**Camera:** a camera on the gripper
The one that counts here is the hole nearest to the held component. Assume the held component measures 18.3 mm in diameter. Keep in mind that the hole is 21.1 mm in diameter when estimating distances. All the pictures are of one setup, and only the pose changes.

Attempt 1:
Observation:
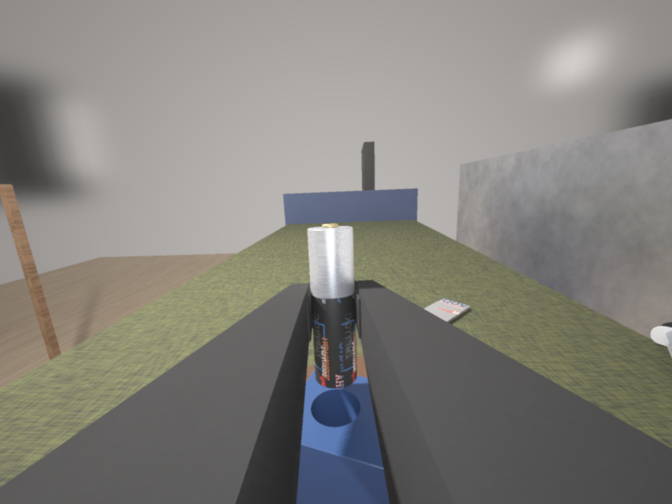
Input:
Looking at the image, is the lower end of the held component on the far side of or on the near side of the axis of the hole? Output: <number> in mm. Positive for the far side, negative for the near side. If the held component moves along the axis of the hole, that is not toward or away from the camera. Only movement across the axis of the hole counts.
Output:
5.6
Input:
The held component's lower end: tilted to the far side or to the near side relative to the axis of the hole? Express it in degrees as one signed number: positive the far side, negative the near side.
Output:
-4
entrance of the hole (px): (335, 406)
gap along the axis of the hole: 10.6 mm

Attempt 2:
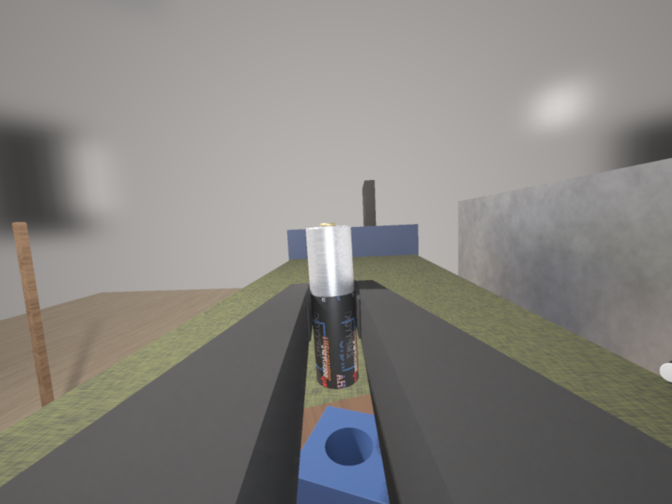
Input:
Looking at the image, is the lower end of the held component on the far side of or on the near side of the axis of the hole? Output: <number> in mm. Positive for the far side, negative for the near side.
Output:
1.9
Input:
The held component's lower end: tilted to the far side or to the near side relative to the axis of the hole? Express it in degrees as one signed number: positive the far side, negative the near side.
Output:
0
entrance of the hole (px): (349, 445)
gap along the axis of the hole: 30.3 mm

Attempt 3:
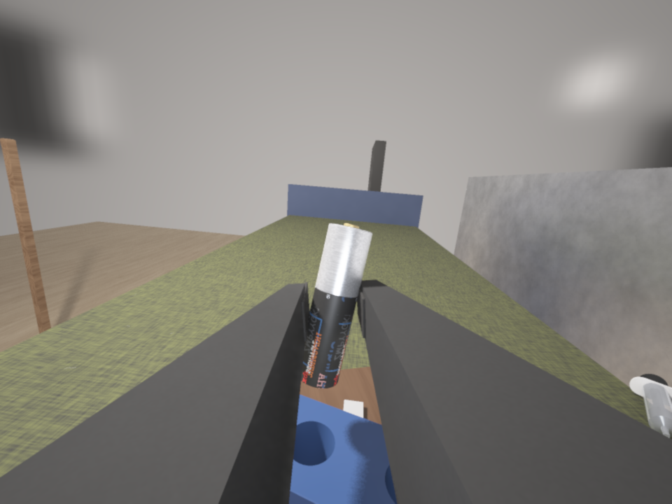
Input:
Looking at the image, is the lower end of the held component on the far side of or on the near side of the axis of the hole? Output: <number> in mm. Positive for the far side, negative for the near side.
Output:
6.1
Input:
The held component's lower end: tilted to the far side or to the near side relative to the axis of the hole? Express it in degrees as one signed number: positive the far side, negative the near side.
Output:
-10
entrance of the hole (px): (310, 441)
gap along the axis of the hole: 27.9 mm

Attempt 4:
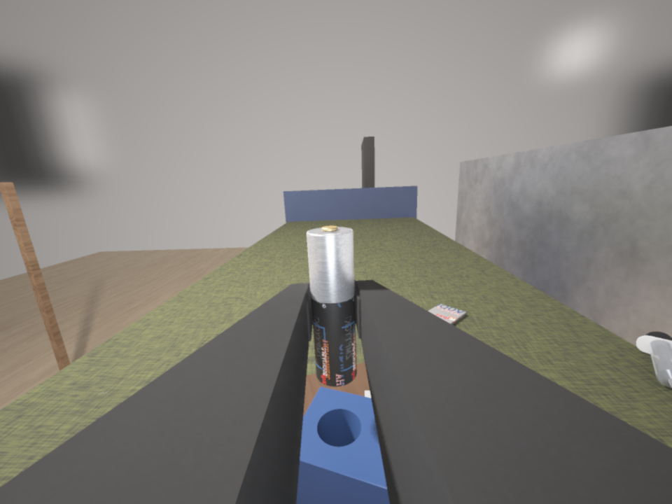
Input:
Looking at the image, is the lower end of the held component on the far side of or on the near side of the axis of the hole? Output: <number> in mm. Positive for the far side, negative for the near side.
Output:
0.0
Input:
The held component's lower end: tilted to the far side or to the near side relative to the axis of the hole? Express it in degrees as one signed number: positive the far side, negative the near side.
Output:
0
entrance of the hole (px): (339, 426)
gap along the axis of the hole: 29.5 mm

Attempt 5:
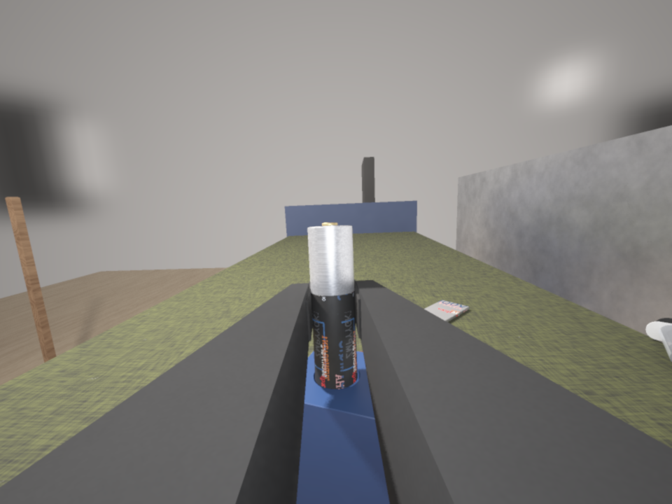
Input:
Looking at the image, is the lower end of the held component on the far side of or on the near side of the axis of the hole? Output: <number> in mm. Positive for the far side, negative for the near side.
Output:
-5.2
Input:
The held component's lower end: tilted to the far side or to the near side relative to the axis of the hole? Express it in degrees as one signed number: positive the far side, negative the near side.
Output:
-5
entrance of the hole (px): (336, 374)
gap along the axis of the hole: 2.1 mm

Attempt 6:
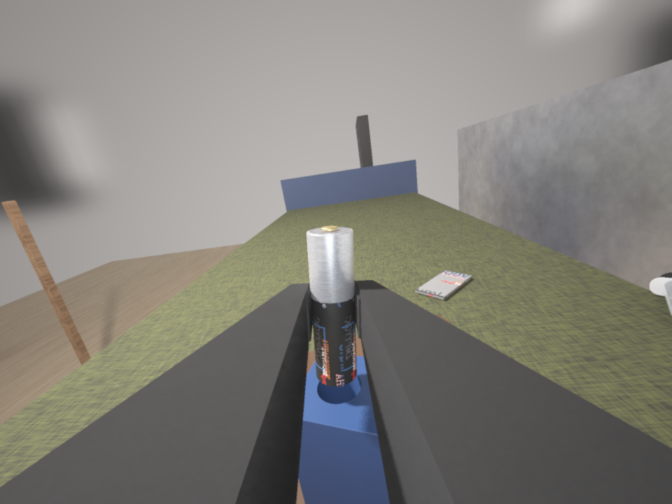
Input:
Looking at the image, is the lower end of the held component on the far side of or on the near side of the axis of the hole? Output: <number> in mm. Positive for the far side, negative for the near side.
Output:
-2.7
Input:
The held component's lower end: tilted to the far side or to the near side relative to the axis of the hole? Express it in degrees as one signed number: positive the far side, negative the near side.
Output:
-2
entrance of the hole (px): (339, 385)
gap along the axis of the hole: 9.6 mm

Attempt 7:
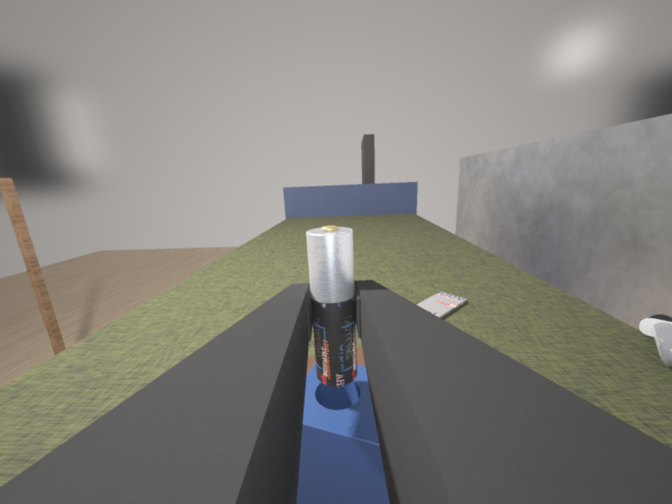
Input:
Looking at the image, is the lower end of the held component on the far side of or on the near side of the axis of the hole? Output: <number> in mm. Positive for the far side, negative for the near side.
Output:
-1.3
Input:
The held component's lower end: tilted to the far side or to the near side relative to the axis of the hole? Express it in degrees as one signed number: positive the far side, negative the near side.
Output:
0
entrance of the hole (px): (337, 392)
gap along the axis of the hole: 11.1 mm

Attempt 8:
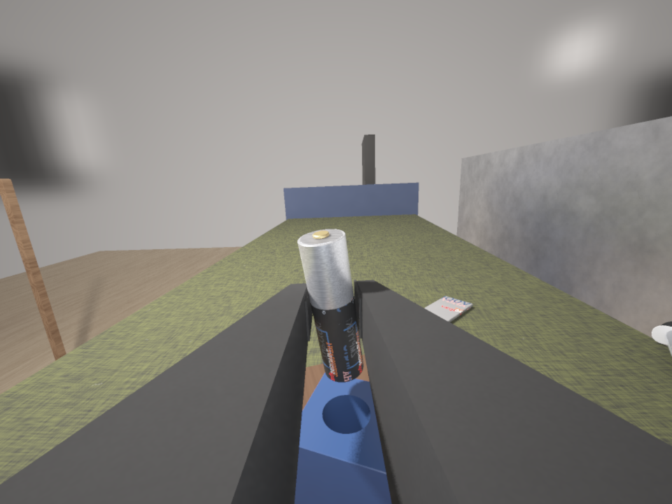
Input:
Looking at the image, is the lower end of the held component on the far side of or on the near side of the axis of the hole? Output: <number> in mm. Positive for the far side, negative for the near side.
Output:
12.1
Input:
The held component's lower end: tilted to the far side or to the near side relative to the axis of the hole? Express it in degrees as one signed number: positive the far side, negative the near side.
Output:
8
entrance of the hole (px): (346, 412)
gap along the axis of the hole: 13.8 mm
